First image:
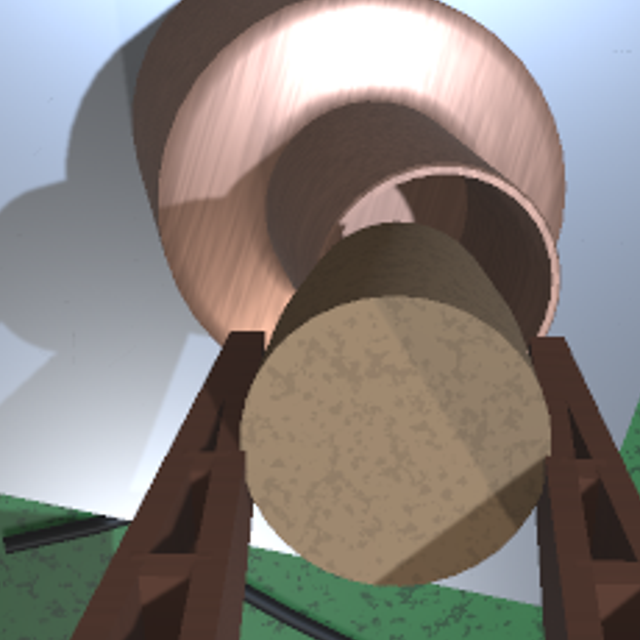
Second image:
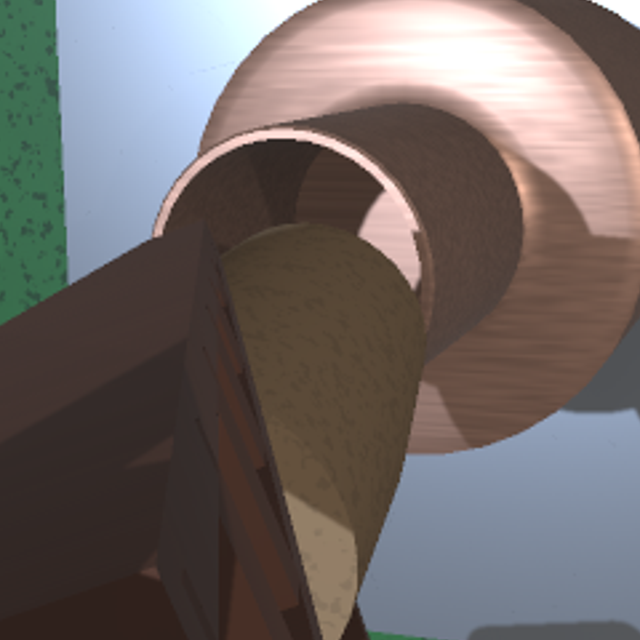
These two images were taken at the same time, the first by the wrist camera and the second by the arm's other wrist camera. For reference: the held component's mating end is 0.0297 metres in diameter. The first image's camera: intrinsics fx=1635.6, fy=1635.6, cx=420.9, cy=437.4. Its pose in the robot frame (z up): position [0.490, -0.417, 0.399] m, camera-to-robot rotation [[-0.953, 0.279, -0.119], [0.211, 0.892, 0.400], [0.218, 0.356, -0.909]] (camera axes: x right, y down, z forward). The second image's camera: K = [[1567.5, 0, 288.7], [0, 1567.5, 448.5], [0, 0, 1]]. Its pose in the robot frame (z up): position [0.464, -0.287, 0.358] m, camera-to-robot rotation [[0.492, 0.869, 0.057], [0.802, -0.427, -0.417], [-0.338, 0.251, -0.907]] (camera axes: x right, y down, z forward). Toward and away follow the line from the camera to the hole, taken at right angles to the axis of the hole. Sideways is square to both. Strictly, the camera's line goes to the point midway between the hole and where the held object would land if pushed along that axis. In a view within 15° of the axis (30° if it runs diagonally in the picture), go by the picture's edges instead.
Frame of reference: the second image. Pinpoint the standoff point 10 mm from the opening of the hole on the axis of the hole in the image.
(252, 295)

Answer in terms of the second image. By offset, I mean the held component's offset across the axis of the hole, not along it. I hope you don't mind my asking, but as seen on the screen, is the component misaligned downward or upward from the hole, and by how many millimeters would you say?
Downward, 6.3 mm

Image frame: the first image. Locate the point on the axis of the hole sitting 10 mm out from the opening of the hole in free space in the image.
(458, 312)

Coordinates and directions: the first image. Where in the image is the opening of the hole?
(439, 289)

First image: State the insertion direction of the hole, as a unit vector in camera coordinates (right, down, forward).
[-0.22, -0.36, 0.91]

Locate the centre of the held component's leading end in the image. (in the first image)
(398, 315)

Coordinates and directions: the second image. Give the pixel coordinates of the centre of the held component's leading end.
(313, 333)

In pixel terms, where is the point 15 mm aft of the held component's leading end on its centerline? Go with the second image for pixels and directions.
(273, 391)

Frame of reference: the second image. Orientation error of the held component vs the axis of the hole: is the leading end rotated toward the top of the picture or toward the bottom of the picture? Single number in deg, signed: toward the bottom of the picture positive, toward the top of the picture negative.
-12

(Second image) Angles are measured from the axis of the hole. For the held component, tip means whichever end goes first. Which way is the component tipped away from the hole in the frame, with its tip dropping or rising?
rising

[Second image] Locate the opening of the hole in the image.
(285, 280)

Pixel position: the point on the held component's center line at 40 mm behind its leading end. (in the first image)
(396, 427)

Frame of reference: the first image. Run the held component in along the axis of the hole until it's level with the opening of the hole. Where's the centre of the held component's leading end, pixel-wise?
(393, 309)

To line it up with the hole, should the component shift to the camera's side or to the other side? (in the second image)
the other side

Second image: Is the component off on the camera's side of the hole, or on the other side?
the camera's side

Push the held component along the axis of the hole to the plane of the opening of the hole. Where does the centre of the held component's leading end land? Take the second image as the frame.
(321, 328)
